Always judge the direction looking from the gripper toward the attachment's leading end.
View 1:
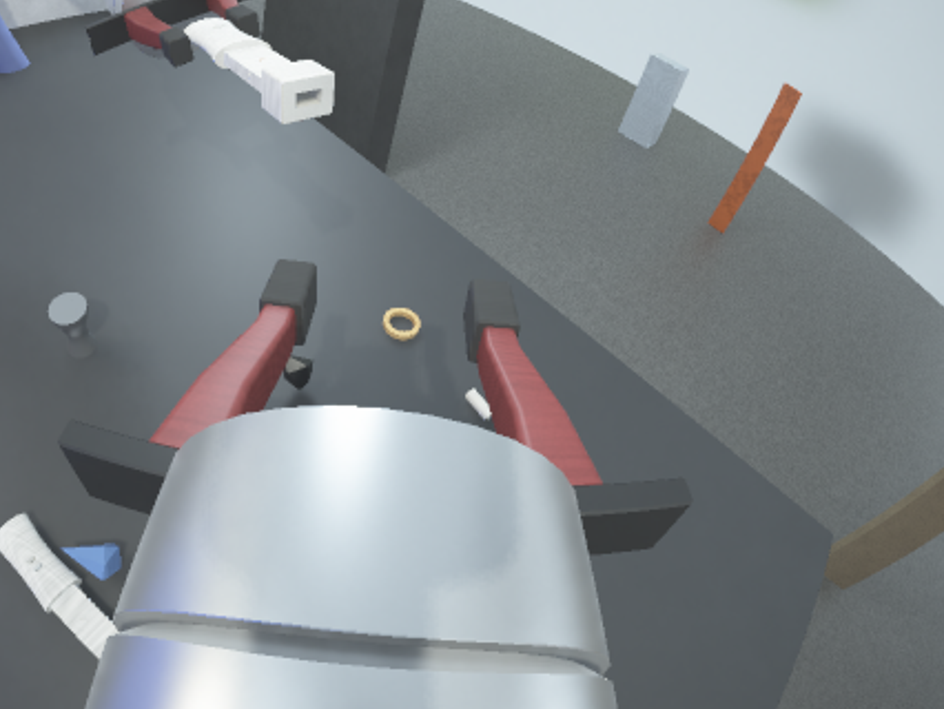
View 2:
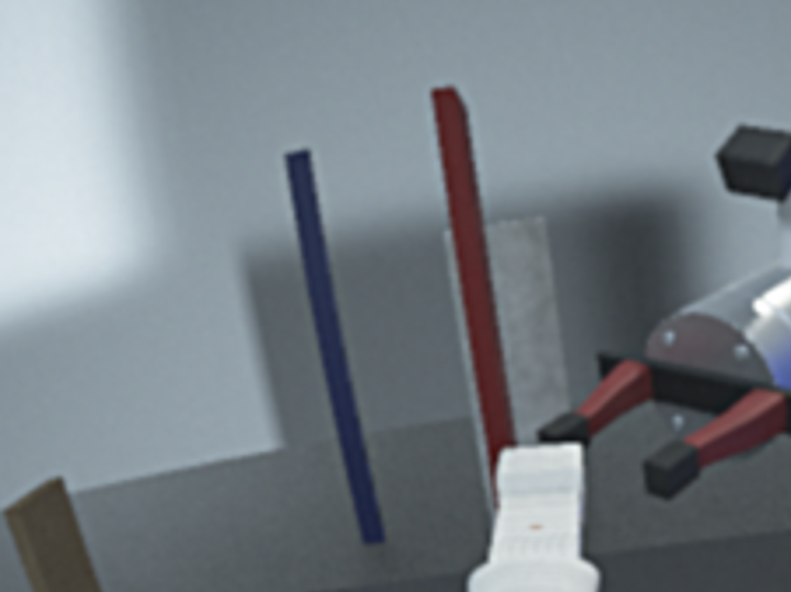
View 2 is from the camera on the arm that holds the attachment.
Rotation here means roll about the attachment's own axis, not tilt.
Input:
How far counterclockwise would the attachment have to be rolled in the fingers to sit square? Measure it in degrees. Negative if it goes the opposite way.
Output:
-11

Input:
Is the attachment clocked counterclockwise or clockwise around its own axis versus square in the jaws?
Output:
counterclockwise
